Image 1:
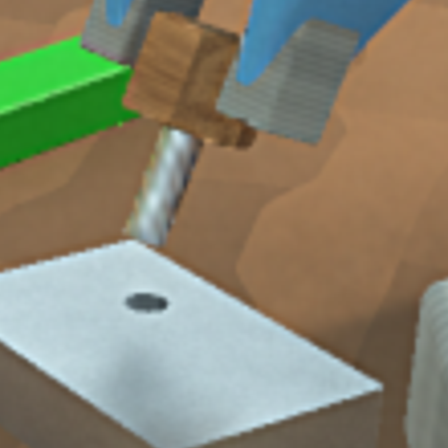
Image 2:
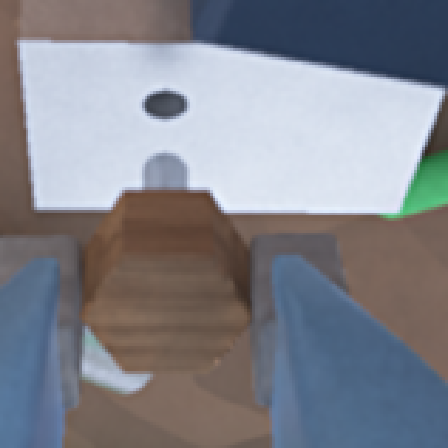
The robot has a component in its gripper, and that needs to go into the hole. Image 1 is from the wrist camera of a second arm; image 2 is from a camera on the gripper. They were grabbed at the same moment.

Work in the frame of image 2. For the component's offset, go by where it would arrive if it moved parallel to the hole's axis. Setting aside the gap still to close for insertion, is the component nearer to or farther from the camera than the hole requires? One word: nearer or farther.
farther

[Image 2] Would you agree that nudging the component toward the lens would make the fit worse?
No

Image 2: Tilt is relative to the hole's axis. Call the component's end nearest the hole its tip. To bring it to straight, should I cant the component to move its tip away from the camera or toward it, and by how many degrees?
Tip toward the camera, 22°
